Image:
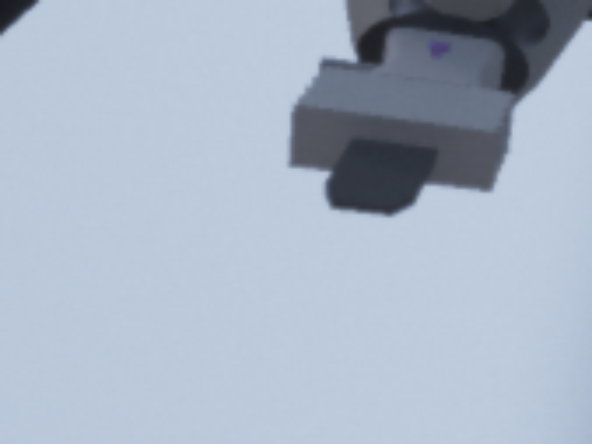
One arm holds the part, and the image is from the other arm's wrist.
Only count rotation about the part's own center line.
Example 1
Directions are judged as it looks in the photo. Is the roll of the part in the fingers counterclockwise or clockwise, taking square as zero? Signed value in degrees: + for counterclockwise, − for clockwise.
7
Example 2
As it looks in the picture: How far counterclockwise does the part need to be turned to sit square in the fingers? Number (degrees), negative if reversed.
-7
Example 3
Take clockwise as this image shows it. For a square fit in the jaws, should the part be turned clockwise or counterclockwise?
clockwise
